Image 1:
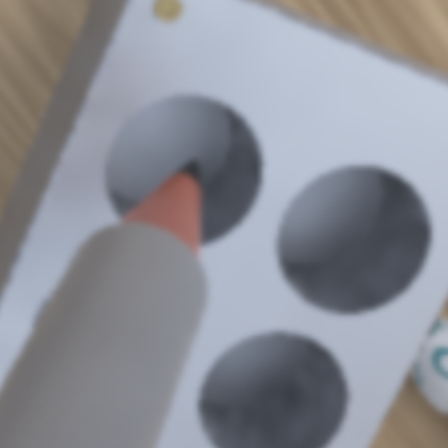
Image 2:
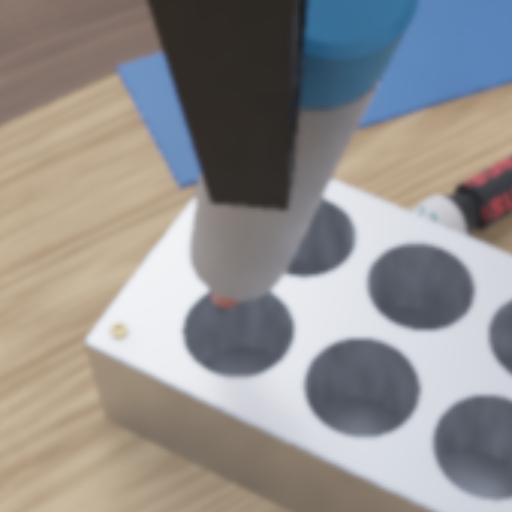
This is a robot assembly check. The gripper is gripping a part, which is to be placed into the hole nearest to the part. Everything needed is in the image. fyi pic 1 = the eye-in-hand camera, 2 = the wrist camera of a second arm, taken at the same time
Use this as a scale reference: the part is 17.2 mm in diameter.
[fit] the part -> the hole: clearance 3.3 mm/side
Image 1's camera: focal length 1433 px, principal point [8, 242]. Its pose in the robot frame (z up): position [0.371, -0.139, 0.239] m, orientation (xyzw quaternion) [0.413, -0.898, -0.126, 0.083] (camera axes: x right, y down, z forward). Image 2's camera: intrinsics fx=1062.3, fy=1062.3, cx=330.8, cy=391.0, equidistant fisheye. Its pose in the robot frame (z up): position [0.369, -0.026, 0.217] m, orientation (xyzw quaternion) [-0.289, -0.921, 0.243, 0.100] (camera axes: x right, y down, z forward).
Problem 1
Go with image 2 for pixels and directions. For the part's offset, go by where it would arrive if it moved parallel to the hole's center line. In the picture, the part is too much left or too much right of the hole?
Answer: Too much left
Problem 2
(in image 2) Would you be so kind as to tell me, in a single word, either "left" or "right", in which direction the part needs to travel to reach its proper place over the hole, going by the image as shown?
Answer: right
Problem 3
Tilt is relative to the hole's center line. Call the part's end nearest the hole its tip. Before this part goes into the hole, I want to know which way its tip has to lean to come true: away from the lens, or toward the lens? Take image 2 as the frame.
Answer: Toward the lens
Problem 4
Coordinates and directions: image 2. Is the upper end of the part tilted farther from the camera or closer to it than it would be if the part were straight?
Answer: closer
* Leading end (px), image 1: [193, 164]
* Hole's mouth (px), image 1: [184, 173]
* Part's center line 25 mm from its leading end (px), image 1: [158, 240]
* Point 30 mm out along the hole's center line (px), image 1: [222, 230]
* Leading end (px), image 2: [221, 307]
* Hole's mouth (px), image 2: [238, 329]
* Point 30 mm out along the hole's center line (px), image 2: [233, 238]
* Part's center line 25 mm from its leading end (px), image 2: [232, 272]
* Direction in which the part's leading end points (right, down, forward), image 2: [-0.18, 0.17, 0.97]
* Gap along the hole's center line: 8 mm
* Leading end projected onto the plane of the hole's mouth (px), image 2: [223, 328]
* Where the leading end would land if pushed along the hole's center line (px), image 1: [184, 152]
